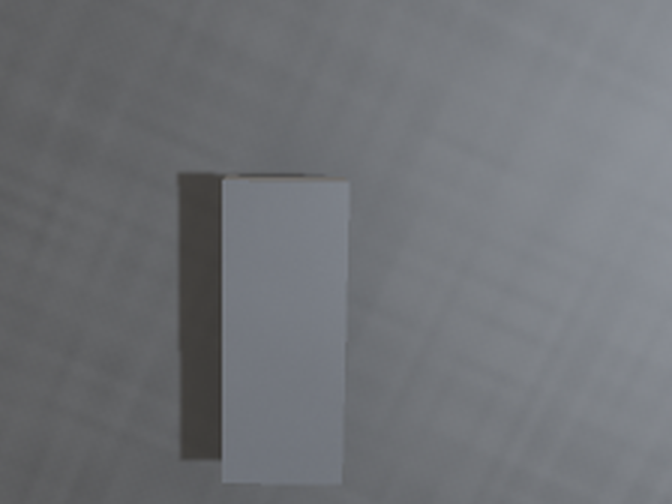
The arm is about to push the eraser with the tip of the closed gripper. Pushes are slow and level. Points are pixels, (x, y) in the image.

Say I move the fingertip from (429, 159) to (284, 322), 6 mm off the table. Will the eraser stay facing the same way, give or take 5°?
No
